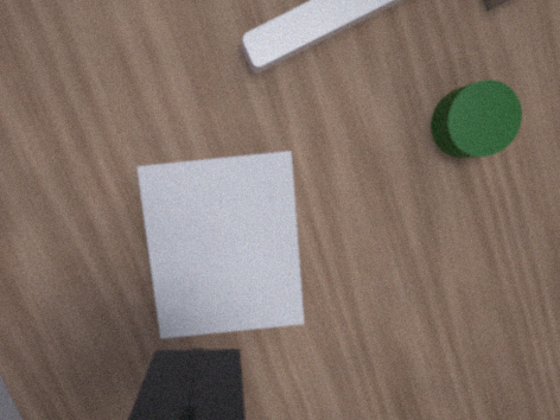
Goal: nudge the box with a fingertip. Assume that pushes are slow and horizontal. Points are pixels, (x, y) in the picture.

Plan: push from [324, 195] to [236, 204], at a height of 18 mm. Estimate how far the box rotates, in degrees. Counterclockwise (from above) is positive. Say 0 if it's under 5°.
23

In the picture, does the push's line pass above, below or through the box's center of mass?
Above it

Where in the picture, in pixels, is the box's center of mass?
[223, 244]

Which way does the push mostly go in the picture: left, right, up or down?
left
